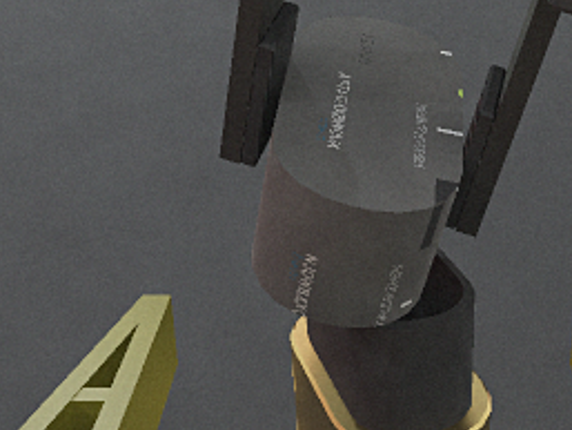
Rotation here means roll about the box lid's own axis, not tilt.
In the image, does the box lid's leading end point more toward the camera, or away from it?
Away

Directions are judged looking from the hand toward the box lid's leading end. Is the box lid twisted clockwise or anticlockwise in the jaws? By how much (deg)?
9° anticlockwise
